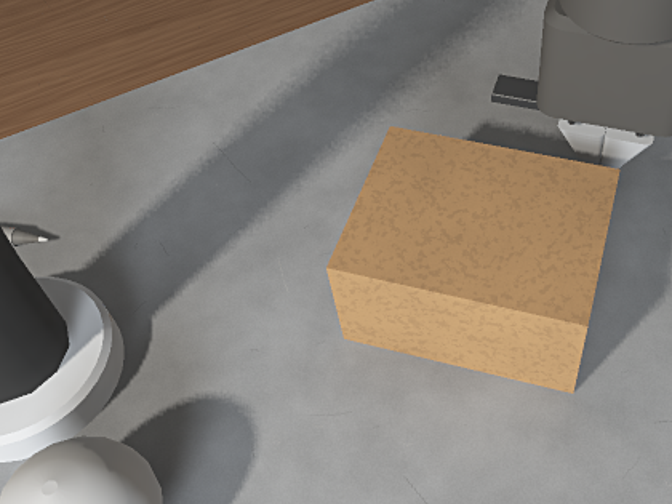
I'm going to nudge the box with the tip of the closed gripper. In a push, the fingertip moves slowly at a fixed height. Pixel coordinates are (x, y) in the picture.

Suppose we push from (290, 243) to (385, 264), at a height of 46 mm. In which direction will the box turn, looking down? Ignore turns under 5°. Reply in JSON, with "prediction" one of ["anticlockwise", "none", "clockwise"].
{"prediction": "anticlockwise"}
